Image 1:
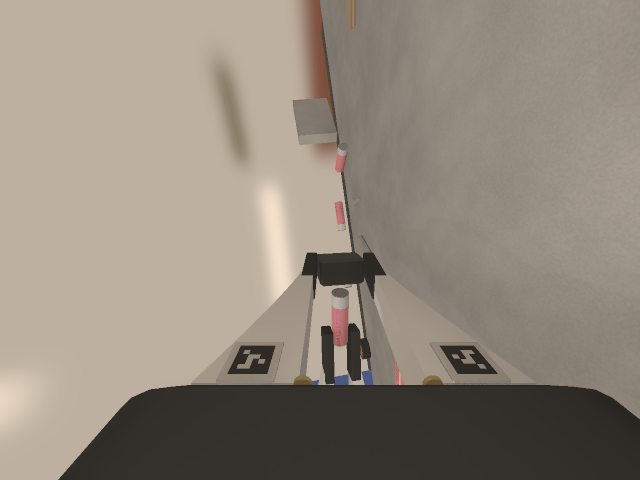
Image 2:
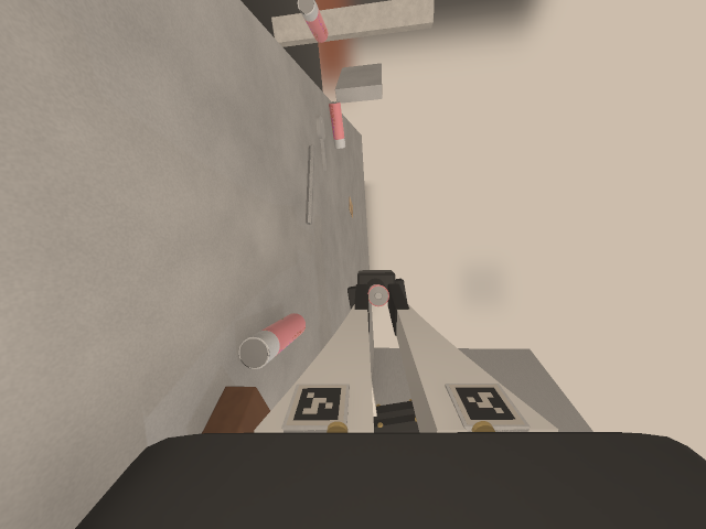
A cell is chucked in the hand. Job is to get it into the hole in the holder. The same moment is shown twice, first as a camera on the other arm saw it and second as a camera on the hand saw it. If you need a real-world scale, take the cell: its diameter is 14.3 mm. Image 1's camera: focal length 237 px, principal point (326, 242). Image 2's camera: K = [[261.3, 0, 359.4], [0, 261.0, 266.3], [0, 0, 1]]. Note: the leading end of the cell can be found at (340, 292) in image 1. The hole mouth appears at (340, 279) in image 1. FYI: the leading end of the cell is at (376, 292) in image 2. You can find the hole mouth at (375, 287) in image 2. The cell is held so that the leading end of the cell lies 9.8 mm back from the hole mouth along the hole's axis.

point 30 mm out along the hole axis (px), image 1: (340, 314)
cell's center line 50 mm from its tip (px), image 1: (339, 340)
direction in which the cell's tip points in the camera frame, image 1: [-0.01, -0.93, -0.38]
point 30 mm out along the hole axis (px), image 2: (377, 295)
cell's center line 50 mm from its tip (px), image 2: (378, 295)
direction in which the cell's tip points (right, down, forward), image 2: [0.04, 0.05, 1.00]
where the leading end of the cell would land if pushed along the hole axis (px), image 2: (376, 290)
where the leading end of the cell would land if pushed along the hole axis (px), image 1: (340, 280)

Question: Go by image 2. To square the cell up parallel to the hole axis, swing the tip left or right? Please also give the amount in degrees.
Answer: left, 2°

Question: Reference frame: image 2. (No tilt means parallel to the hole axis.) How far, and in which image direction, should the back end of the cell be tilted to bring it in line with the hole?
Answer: 2° to the right

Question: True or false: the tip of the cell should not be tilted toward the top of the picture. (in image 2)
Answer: False

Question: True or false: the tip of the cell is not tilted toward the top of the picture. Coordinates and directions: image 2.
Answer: True

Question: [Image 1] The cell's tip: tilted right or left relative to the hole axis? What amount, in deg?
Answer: right, 1°
